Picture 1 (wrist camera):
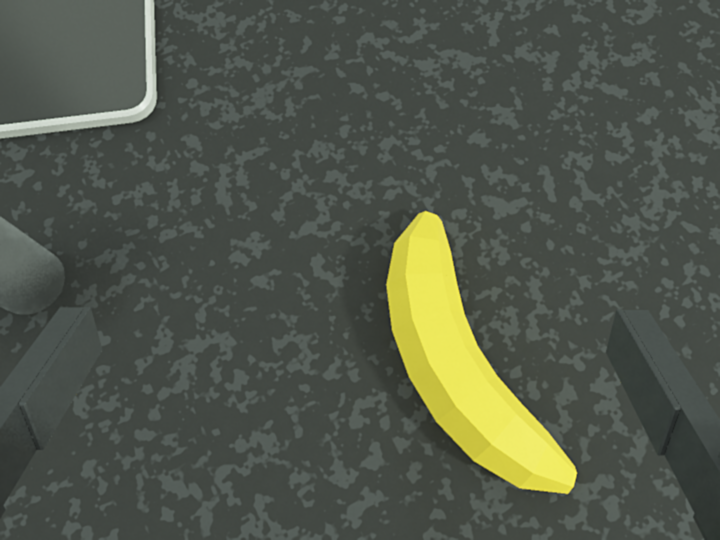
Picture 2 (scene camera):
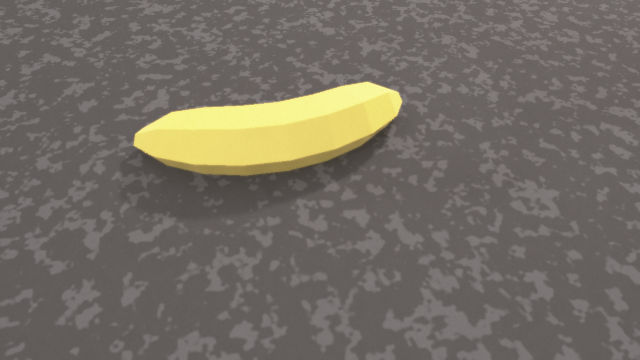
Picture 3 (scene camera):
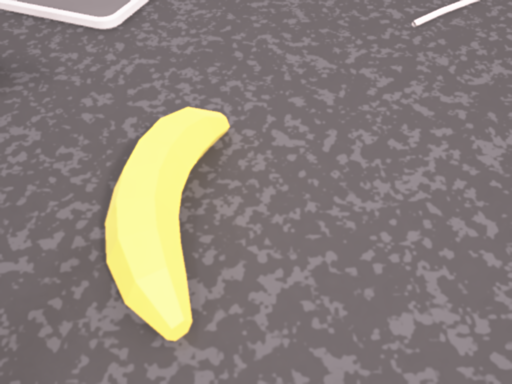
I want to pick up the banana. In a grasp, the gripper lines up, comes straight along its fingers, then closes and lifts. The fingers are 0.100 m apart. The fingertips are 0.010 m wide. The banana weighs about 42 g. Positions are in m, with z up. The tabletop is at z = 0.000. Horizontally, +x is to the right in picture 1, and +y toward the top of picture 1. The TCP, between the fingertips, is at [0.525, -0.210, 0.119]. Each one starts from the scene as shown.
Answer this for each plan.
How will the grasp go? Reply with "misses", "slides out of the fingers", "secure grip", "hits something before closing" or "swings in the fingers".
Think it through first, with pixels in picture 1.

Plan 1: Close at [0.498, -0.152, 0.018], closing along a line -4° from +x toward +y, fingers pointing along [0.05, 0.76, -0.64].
Open fingertips: [158, 234] and [421, 249]
Their height above the table: 0.018 m
Way in: a finger hits the banana at [423, 280].
Answer: hits something before closing

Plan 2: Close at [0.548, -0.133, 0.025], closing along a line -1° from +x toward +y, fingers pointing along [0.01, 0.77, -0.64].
Open fingertips: [287, 186] and [553, 187]
Their height above the table: 0.025 m
Way in: clear.
Between the pads: nothing. They close 0.010 m to the side of it.
Answer: misses
